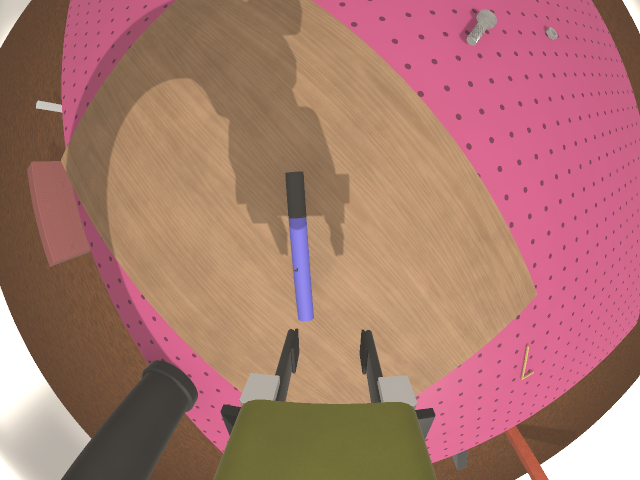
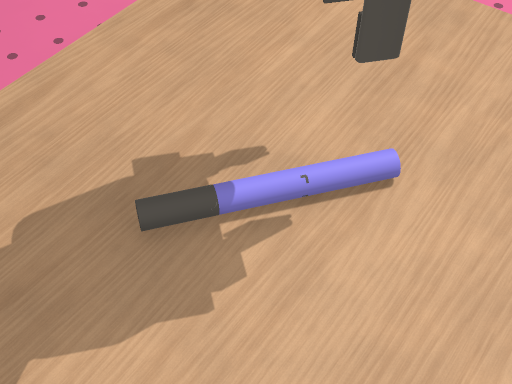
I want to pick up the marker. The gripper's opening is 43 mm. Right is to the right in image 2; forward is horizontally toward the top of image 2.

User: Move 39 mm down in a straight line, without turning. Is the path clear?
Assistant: Yes.
